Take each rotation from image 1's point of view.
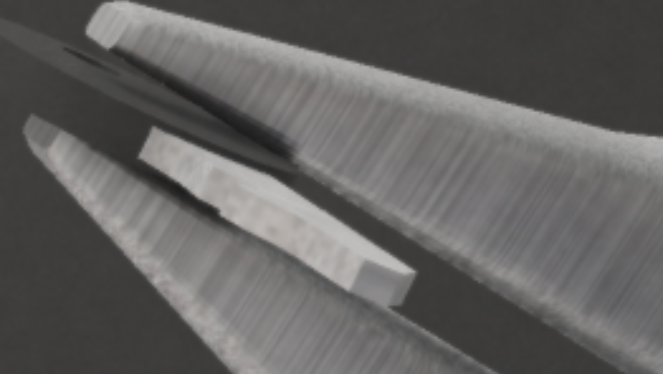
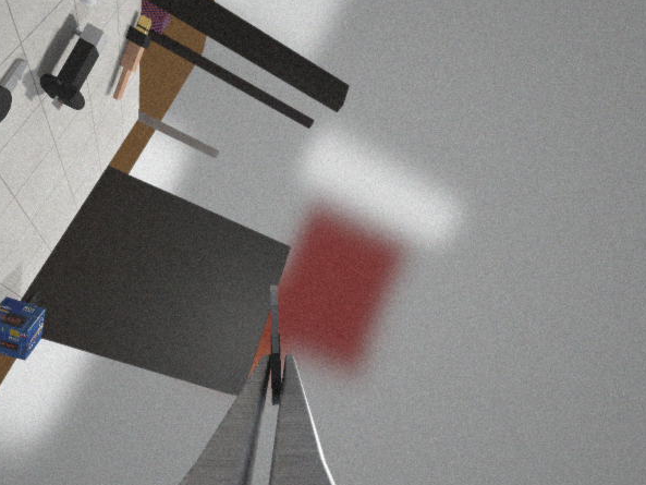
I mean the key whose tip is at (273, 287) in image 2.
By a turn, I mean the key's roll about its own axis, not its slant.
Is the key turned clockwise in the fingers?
no
